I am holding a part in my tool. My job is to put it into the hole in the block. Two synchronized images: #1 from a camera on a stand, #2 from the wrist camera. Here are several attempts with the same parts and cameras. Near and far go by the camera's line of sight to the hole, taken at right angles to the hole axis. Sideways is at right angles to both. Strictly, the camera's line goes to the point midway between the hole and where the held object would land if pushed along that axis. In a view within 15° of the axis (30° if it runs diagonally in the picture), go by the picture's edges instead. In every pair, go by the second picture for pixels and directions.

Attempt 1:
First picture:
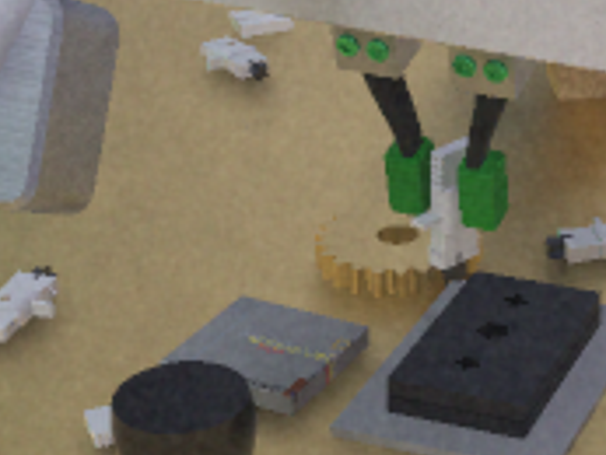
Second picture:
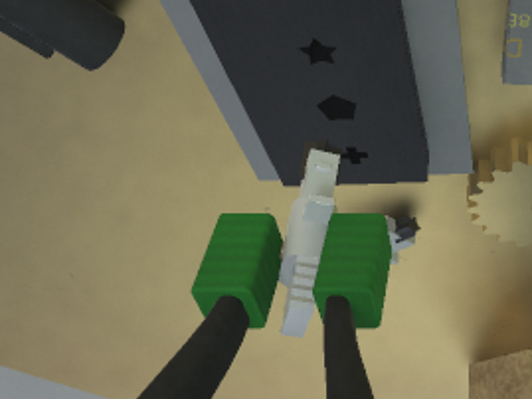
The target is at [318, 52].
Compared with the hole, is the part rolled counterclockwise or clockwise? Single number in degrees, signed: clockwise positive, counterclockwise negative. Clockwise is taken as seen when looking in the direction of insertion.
23
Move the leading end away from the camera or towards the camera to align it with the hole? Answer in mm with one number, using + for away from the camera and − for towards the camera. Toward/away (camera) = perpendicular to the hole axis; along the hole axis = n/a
2
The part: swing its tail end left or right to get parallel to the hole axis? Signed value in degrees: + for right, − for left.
2
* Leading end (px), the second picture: [323, 148]
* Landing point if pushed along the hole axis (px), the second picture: [333, 49]

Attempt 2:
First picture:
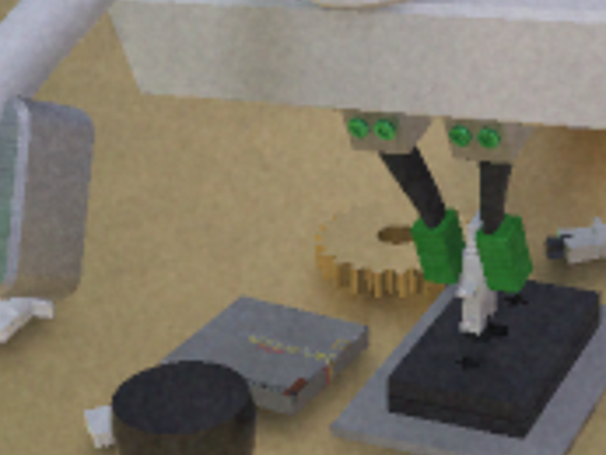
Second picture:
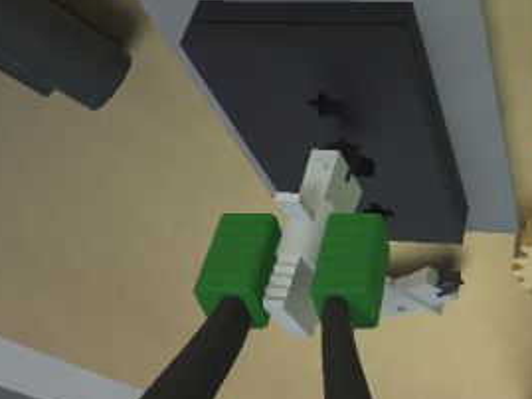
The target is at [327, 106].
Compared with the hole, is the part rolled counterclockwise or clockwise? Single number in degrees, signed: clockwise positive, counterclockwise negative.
-3
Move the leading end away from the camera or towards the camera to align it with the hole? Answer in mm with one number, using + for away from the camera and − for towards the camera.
-8
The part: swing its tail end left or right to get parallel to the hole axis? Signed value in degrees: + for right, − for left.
3
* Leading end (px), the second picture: [346, 147]
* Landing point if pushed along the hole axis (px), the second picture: [348, 138]
